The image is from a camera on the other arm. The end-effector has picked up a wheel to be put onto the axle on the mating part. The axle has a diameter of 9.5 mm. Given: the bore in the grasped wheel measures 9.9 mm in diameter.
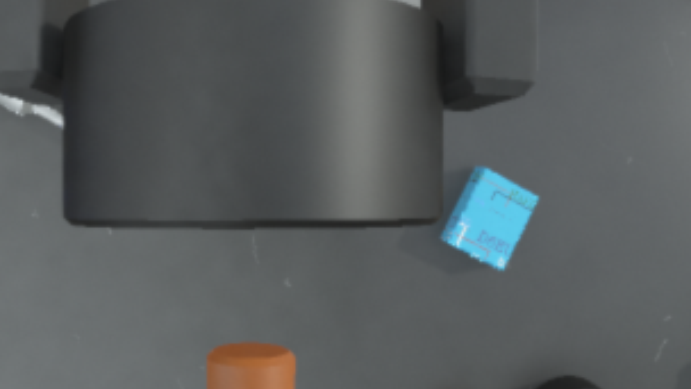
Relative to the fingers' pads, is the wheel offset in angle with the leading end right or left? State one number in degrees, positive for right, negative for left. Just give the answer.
1
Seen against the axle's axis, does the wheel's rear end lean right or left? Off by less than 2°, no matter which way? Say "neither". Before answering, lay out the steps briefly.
Leading end at (252, 220)
20 mm back along its center line: (253, 39)
If it were straight, that would be at (256, 38)
The difference has a component of 2.7 px left
At about 9.2 px/mm, that's 2.7 / 9.2 = 0.3 mm
Its rear end leans asin(0.3 / 20) = 1° that way, so its leading end points right
Answer: neither
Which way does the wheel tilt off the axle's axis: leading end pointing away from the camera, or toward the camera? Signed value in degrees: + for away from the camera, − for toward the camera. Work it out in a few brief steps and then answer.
Leading end at (252, 220)
20 mm back along its center line: (253, 39)
If it were straight, that would be at (256, 38)
The difference has a component of 0.5 px away from the camera
At about 1.58 px/mm, that's 0.5 / 1.58 = 0.3 mm
Its rear end leans asin(0.3 / 20) = 1° that way, so its leading end points toward the camera
Answer: -1
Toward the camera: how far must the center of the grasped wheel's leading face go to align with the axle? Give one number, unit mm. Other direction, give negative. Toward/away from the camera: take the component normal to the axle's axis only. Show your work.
Leading end at (252, 220), axle at (250, 350)
Gap along the axis ≈ 13.6 mm
Pushed straight on, it lands at (251, 343)
Its miss has a component of 7.2 px away from the camera
Scale that way ≈ 1.92 px/mm
Offset = 7.2 / 1.92 = 3.8 mm
Answer: 3.8
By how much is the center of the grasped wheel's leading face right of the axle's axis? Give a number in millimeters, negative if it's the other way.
0.0
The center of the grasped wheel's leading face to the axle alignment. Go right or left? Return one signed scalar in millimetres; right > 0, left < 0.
0.0
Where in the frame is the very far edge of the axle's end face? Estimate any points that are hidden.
(250, 342)
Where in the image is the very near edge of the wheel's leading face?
(252, 229)
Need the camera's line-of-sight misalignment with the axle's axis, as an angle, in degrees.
78
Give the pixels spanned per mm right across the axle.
9.3
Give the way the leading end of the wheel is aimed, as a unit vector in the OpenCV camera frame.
[0.00, 0.98, 0.17]
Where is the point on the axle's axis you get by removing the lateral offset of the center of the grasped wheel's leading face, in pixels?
(252, 222)
